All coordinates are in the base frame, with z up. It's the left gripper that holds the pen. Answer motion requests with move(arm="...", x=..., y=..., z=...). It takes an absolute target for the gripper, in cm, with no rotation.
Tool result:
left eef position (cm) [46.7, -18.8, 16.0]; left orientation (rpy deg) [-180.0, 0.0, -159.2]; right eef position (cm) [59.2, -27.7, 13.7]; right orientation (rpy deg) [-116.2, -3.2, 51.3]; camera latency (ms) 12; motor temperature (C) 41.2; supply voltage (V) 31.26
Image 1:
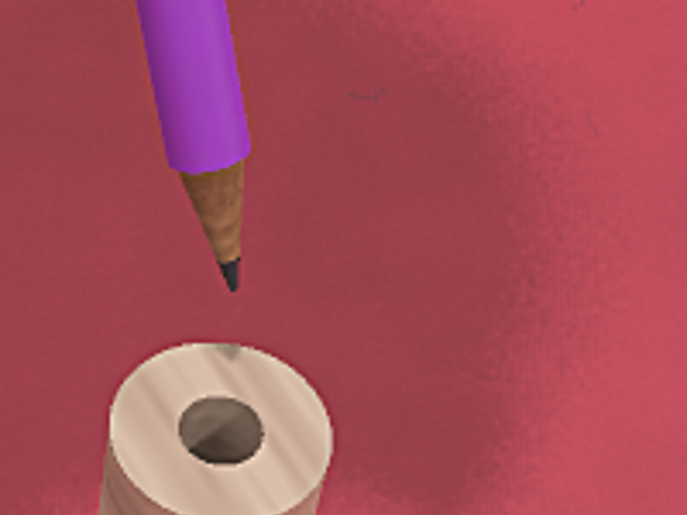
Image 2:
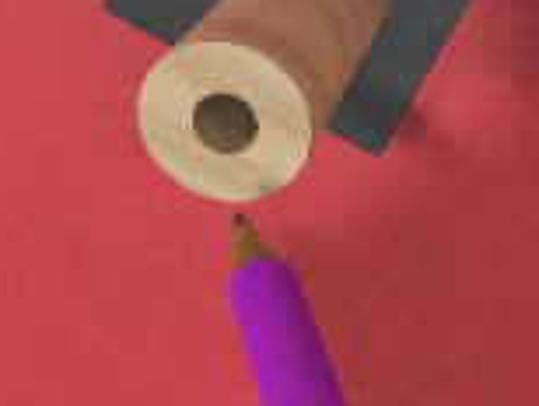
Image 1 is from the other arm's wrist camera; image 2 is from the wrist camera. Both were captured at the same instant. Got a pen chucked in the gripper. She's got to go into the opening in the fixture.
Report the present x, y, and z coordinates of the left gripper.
[46.7, -18.8, 16.0]

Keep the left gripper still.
move(arm="left", x=46.7, y=-18.8, z=16.0)
